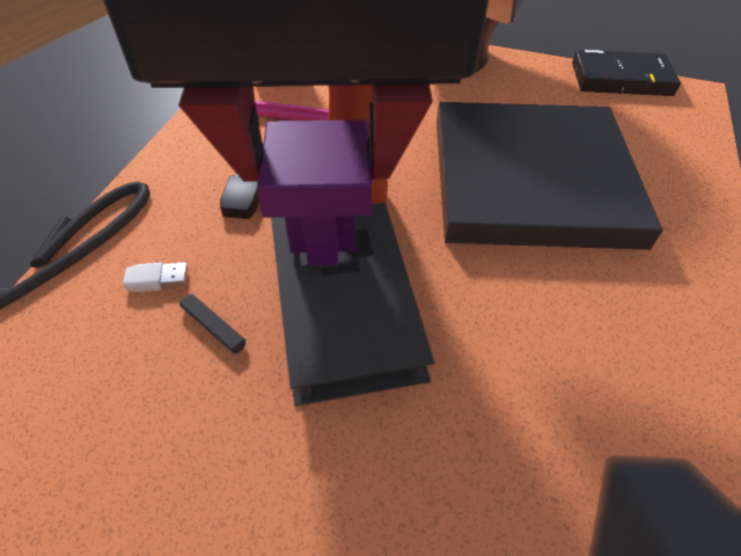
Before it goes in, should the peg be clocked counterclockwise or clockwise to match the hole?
counterclockwise
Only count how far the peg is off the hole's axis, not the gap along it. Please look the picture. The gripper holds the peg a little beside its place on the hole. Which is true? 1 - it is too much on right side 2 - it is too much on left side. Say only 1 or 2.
2
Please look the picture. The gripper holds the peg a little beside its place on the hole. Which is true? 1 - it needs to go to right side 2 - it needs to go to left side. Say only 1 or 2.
1
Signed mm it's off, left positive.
5.8 mm
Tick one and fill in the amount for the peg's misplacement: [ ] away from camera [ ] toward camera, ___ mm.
Away from camera, 1.3 mm
